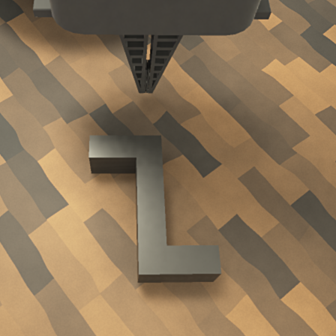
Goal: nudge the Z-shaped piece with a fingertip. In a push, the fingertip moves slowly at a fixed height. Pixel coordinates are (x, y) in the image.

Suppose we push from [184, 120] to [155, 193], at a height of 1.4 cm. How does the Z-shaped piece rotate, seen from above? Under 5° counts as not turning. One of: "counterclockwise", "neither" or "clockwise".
counterclockwise
